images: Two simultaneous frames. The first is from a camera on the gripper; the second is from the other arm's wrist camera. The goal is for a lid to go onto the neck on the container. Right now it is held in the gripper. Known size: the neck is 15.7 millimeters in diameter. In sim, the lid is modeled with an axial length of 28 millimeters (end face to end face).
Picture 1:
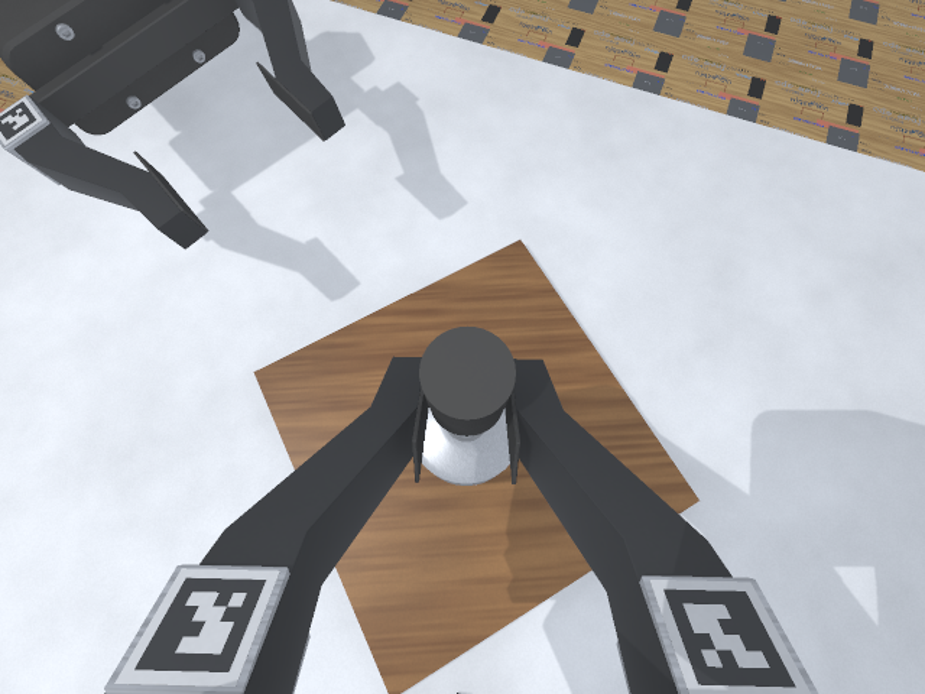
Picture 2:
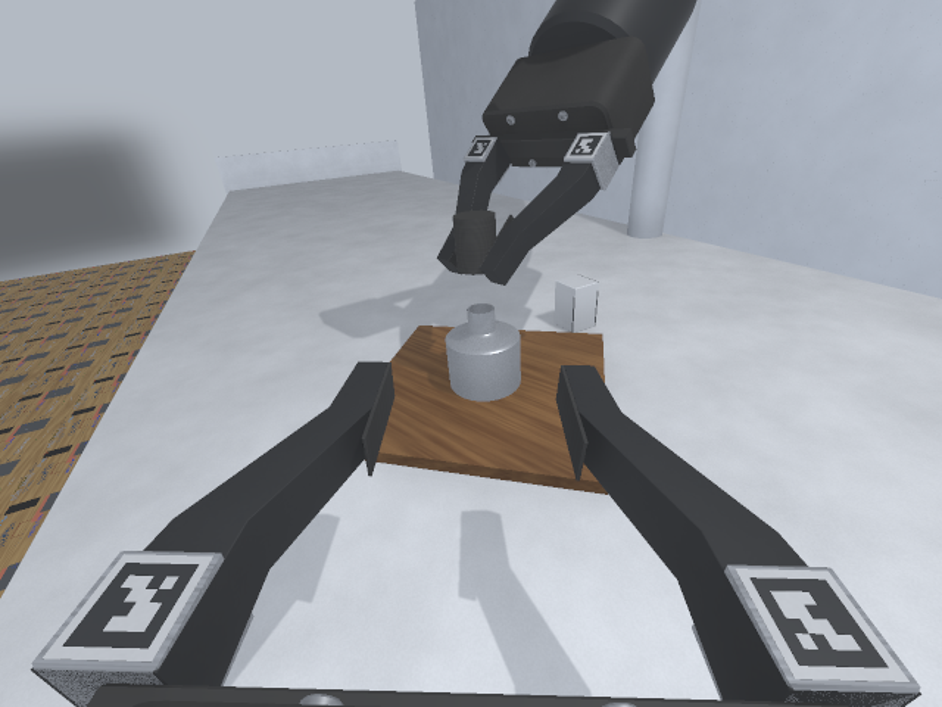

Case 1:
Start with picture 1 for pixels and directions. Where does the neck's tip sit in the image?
(466, 413)

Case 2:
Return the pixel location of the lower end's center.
(467, 397)

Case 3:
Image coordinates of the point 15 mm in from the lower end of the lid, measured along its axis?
(467, 385)

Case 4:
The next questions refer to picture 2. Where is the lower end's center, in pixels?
(477, 268)

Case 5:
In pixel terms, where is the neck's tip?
(480, 308)

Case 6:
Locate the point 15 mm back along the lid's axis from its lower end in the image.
(475, 240)

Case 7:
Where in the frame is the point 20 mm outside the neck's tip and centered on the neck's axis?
(478, 274)

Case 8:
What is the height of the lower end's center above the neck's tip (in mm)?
23.4

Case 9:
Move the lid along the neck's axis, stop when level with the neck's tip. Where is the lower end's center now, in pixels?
(480, 308)

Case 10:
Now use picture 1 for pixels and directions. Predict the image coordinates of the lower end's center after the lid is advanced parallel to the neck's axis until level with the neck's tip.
(466, 412)

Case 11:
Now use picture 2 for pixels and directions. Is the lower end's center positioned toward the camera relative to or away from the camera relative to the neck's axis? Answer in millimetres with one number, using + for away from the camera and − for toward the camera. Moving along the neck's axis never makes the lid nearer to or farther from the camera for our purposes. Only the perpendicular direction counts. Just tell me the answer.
0.0

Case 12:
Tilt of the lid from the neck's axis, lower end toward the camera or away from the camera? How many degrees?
0 degrees
